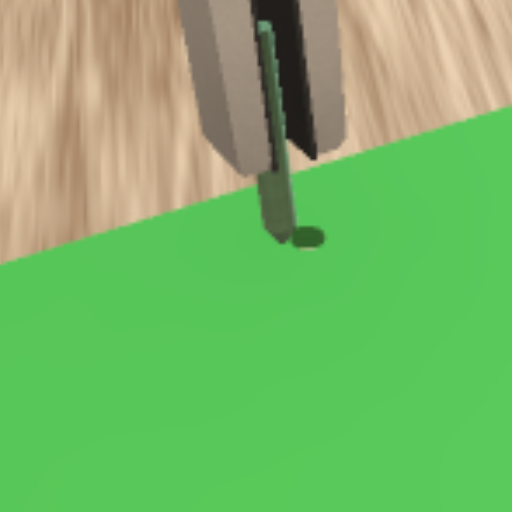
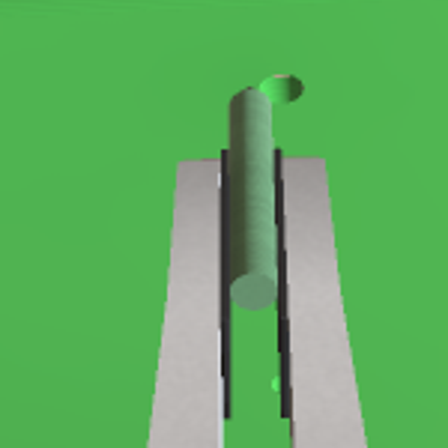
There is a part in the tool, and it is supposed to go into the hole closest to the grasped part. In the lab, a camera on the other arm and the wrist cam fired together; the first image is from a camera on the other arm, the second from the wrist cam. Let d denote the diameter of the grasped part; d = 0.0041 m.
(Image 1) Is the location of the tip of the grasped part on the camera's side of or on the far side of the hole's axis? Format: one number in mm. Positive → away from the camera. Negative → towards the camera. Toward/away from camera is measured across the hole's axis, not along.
-1

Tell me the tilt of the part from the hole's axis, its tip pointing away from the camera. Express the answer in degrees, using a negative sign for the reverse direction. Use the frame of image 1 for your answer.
-11.2

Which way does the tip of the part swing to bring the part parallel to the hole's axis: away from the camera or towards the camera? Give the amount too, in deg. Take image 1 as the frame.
Away, 11.2 degrees

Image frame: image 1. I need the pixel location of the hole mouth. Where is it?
(307, 237)

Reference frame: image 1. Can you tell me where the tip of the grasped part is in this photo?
(282, 242)

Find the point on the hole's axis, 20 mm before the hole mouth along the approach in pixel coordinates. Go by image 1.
(306, 100)

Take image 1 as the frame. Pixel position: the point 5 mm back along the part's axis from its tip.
(277, 205)

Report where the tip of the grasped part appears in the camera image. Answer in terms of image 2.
(249, 90)

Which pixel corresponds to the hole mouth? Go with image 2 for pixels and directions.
(281, 89)

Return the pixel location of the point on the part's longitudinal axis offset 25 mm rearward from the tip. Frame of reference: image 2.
(253, 272)

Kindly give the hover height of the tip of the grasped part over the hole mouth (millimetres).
0 mm

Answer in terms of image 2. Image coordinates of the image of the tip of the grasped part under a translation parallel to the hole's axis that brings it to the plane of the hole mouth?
(249, 88)

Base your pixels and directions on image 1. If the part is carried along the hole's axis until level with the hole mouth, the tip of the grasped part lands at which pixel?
(282, 243)
